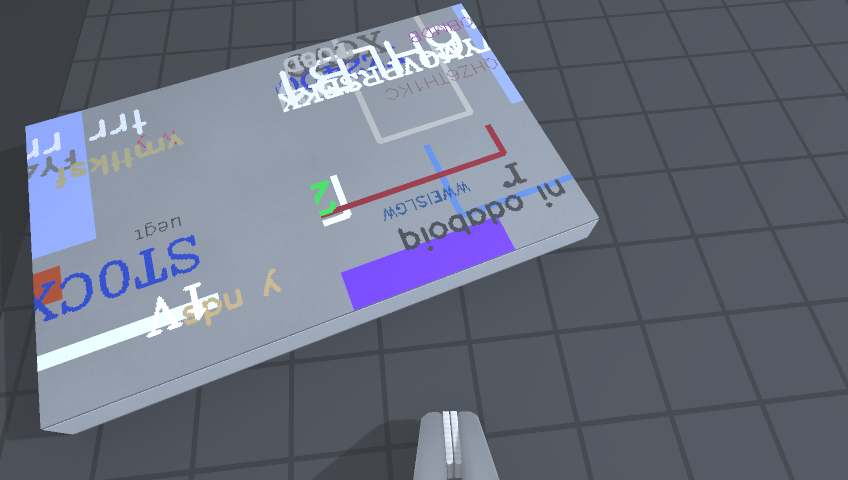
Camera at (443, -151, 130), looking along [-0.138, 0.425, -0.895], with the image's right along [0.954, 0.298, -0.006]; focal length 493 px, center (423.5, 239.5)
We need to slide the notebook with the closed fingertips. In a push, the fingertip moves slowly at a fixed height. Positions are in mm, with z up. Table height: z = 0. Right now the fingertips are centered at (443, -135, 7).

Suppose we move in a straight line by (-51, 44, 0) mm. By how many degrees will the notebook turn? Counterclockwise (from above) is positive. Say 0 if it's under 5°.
0
